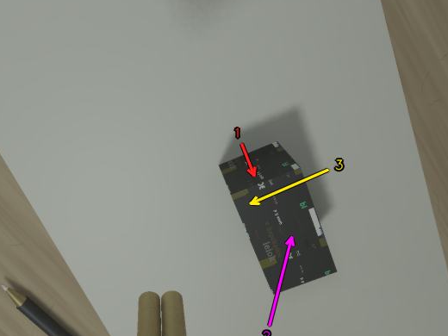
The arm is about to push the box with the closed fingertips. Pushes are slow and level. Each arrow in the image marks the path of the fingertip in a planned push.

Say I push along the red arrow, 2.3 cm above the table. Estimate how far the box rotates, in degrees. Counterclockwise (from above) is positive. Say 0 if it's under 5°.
0
